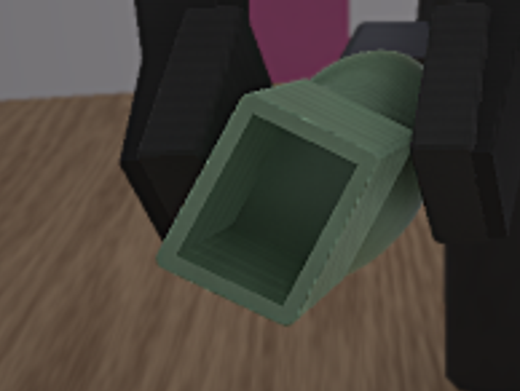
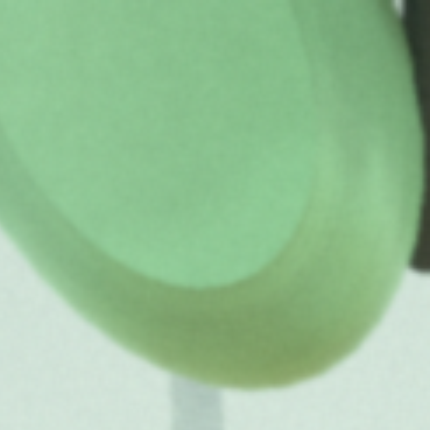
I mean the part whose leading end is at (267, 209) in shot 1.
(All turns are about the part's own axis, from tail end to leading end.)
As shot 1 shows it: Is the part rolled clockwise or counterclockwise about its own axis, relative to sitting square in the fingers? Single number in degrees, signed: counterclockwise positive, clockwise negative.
-27
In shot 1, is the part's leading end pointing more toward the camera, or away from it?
toward
